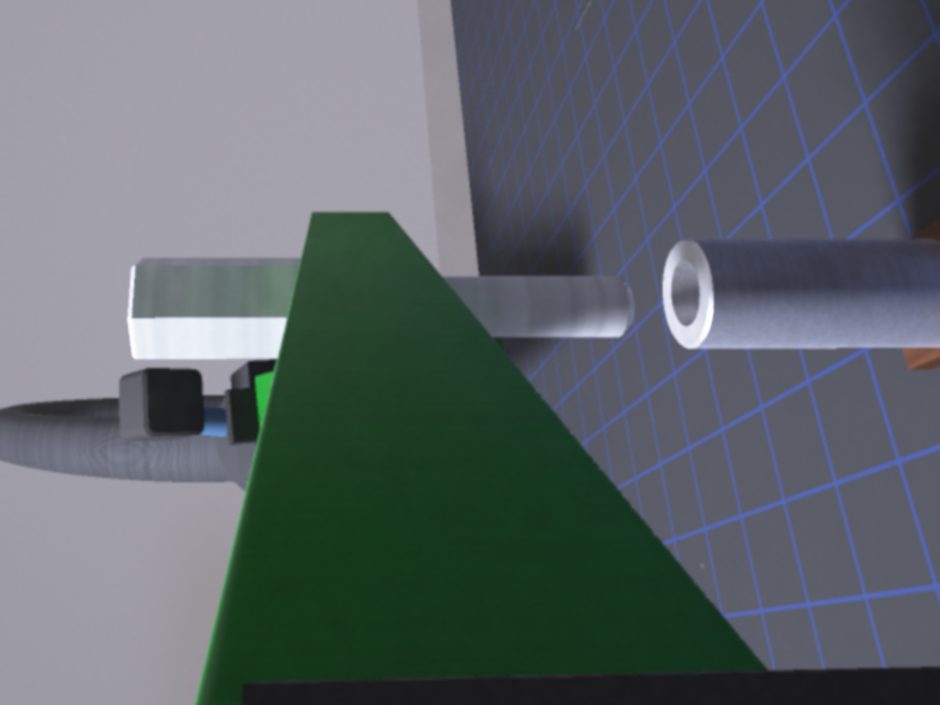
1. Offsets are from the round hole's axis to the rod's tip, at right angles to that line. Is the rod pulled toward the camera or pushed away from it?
pulled
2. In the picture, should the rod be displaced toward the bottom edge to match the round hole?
No
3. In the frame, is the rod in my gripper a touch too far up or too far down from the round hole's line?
down
